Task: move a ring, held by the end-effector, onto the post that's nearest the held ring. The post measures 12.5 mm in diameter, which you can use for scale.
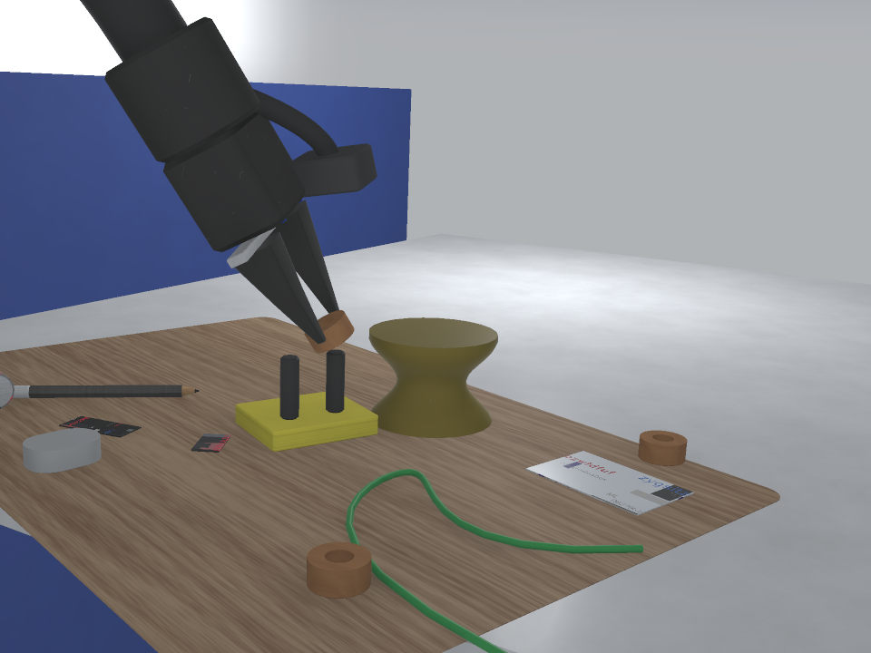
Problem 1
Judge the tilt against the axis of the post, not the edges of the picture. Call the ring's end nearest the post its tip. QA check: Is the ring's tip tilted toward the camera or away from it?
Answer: The tip is tilted 6° away from the camera.

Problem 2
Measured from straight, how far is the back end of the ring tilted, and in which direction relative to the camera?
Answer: 6°, toward the camera

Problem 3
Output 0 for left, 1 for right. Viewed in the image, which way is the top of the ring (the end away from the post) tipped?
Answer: 0
